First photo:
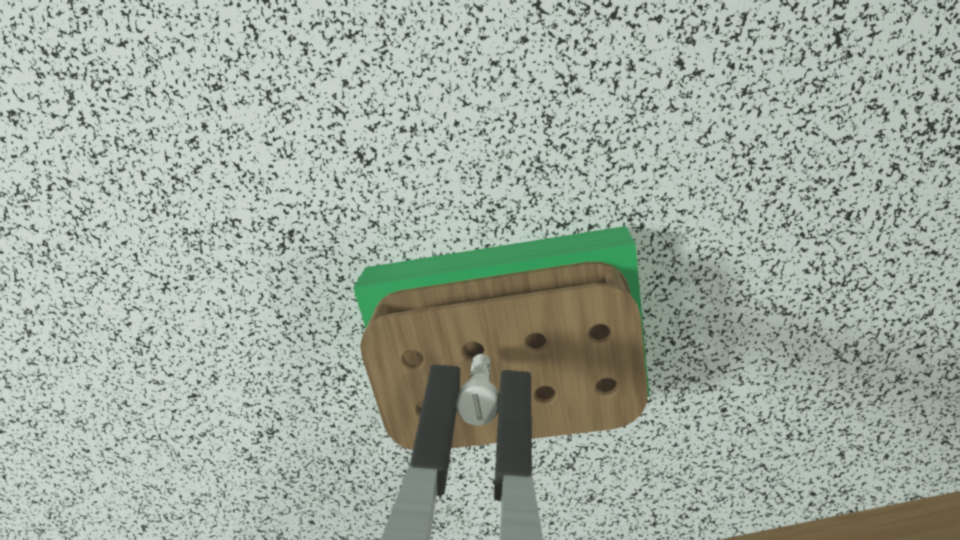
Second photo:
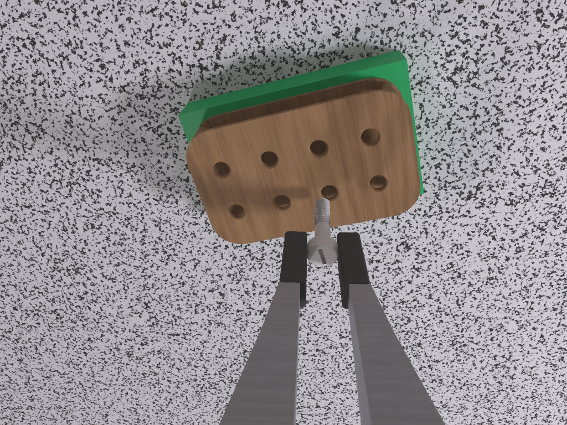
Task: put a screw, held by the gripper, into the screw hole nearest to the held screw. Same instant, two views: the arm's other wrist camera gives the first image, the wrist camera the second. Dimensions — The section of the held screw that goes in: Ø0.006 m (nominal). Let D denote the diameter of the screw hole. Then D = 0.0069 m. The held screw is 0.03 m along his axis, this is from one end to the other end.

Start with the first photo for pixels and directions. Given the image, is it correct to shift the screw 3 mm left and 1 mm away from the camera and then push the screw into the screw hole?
No. Tilt the screw's rear end 10° away from the camera, pivoting on its tip. Then make that move, and push it straight in.
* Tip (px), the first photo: [481, 362]
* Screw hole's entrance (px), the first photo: [473, 351]
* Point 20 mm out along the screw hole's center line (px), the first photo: [469, 387]
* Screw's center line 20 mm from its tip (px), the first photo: [479, 390]
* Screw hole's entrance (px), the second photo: [329, 193]
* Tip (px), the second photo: [322, 203]
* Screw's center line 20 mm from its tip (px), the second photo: [322, 236]
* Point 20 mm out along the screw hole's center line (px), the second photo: [330, 217]
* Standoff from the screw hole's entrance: 7 mm
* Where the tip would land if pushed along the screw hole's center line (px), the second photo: [322, 194]
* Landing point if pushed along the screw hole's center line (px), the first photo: [482, 350]

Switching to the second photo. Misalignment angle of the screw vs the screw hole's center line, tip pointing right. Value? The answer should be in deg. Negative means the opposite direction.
+1
